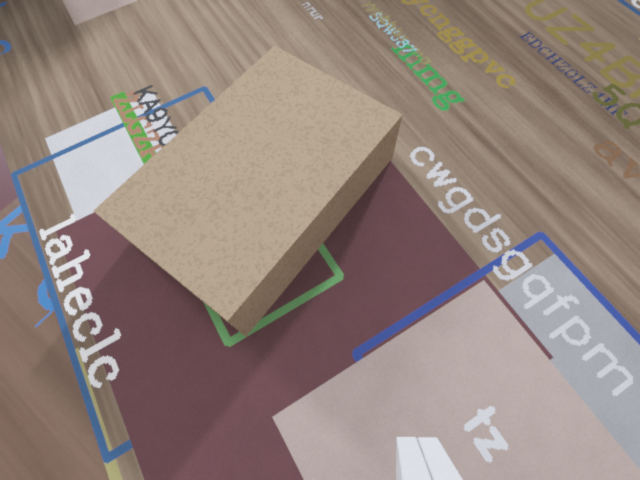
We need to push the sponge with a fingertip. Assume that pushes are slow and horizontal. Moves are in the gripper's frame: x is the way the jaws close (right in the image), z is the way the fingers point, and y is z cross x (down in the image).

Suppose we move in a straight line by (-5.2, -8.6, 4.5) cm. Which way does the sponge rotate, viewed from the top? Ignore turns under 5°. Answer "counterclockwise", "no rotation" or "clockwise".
no rotation
